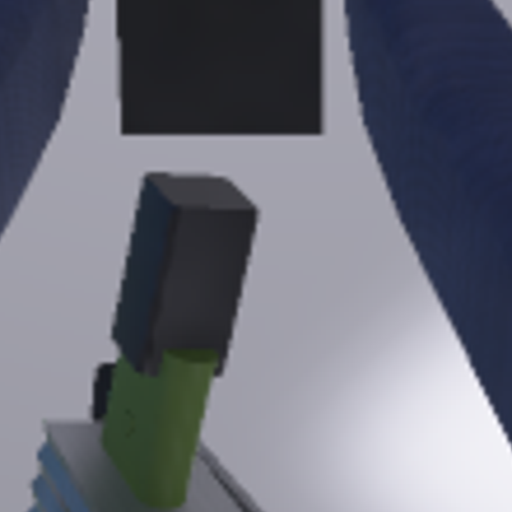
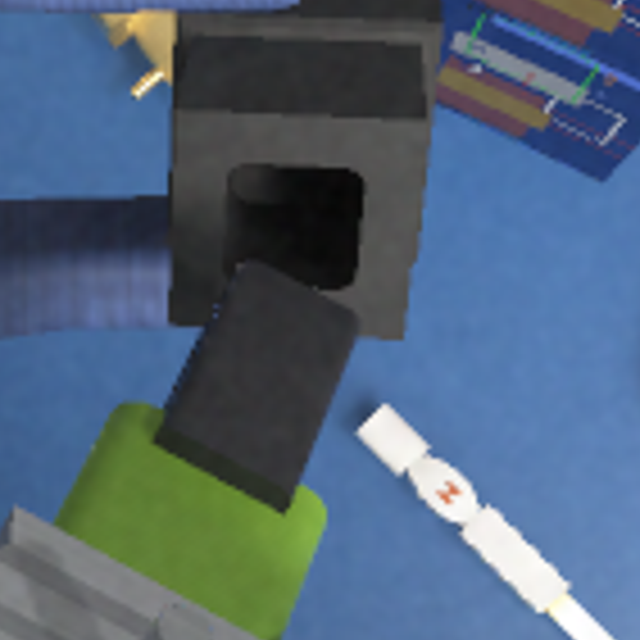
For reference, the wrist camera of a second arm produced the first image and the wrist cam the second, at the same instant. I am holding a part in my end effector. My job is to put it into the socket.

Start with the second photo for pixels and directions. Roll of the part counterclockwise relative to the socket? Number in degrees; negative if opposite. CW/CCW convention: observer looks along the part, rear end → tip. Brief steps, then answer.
Across its tip, its midline runs from [223, 297] to [337, 357]
Matched to the socket, that would run from [218, 315] to [343, 339]
So it's rolled about 23° clockwise
Answer: -23
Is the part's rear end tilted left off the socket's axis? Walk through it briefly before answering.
Tip at [280, 327]
20 mm back along its center line: [190, 528]
If it were straight, that would be at [267, 487]
The difference has a component of 75.1 px left
At about 16.95 px/mm, that's 75.1 / 16.95 = 4.4 mm
Its rear end leans asin(4.4 / 20) = 13° that way, so its tip points right
Answer: Yes
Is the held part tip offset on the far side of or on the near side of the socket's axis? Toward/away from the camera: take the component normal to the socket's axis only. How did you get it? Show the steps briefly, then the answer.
The second photo: tip at [280, 327], socket at [292, 227]
The first photo: tip at [201, 191], socket at [224, 88]
Let g be the gap along the axis, d the offset away from the second photo's camera, and s the offset to the right in the second photo
s ≈ -0.3 mm
In the second photo it looks 6.8 mm out along the axis: 0.43 g + 0.9 d = 6.8
In the first photo it looks 9.8 mm out along the axis: 0.87 g - 0.02 d - 0.49 s = 9.8
Solving: g = 11.1 mm, d = 2.2 mm
Answer: Far side
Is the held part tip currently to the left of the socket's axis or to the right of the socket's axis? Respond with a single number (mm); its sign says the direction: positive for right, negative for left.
-0.3
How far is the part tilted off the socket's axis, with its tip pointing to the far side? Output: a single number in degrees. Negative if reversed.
-12
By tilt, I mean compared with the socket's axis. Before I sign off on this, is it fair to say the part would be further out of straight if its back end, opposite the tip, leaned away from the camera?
Yes
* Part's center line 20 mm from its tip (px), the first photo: [162, 375]
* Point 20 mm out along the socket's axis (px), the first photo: [227, 265]
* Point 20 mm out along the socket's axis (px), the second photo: [282, 362]
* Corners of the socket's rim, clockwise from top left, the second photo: [227, 162], [366, 169], [355, 291], [221, 283]
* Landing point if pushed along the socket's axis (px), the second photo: [285, 255]
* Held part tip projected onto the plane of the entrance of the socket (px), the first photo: [199, 89]
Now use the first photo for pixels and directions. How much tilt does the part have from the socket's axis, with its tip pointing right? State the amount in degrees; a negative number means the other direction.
12
